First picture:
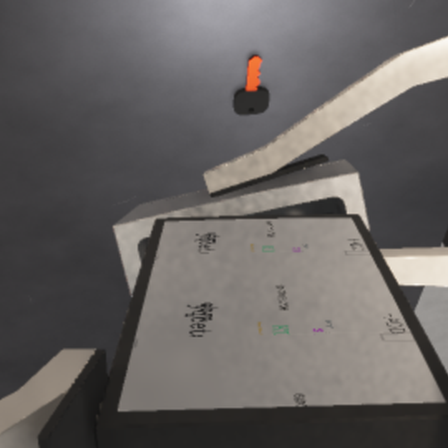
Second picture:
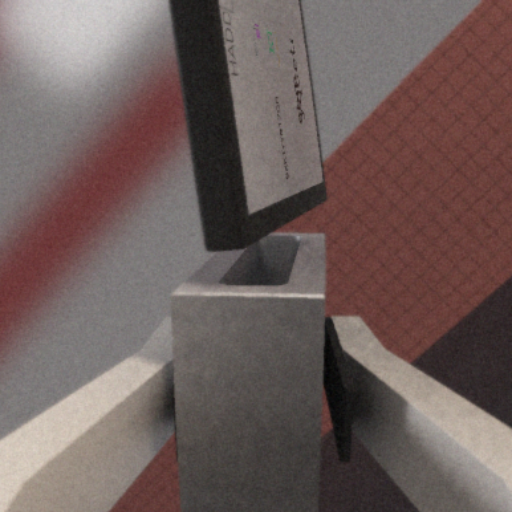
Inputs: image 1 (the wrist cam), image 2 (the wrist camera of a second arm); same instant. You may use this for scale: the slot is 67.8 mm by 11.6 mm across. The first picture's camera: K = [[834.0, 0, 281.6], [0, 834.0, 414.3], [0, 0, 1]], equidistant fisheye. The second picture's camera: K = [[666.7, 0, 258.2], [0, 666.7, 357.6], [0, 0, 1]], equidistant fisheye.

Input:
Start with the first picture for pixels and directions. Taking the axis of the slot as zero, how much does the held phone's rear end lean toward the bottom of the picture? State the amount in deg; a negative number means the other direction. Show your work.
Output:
Leading end at [258, 225]
50 mm back along its center line: [264, 279]
If it were straight, that would be at [253, 256]
The difference has a component of 23.7 px toward the bottom of the picture
At about 3.89 px/mm, that's 23.7 / 3.89 = 6.1 mm
Its rear end leans asin(6.1 / 50) = 7° that way, so its leading end points toward the top of the picture
Final answer: +7

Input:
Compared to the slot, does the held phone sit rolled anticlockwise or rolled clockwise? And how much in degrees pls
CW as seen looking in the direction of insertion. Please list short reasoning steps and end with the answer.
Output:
Across its leading end, its midline runs from [156, 228] to [358, 224]
Matched to the slot, that would run from [159, 248] to [357, 204]
So it's rolled about 12° clockwise
Final answer: 12° clockwise

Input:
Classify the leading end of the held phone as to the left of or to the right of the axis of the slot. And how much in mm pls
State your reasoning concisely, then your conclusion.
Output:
Leading end at [258, 225], slot at [242, 234]
Gap along the axis ≈ 7.8 mm
Pushed straight in, it lands at [258, 222]
Its miss has a component of 16.7 px to the right
Scale that way ≈ 3.15 px/mm
Offset = 16.7 / 3.15 = 5.3 mm
Final answer: 5.3 mm right

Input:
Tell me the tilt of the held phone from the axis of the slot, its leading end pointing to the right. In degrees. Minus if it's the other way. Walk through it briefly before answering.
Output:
Leading end at [258, 225]
50 mm back along its center line: [264, 279]
If it were straight, that would be at [253, 256]
The difference has a component of 11.2 px to the right
At about 3.99 px/mm, that's 11.2 / 3.99 = 2.8 mm
Its rear end leans asin(2.8 / 50) = 3° that way, so its leading end points to the left
Final answer: -3

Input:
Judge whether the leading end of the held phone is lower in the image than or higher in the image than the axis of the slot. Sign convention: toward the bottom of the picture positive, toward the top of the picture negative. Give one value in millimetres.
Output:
-3.8

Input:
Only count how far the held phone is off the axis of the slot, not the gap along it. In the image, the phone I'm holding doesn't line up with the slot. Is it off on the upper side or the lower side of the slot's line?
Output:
upper

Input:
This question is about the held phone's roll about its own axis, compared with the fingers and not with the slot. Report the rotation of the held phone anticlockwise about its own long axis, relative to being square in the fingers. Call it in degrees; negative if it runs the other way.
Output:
0
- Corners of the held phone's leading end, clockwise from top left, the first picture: [156, 219], [358, 215], [358, 234], [157, 238]
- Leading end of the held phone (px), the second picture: [279, 221]
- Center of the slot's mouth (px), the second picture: [268, 254]
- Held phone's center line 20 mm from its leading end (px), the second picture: [266, 122]
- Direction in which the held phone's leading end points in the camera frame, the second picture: [0.13, 0.94, 0.31]
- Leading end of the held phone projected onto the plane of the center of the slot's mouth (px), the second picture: [279, 259]

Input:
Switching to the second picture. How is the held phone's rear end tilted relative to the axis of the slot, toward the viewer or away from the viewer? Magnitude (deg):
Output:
1° toward
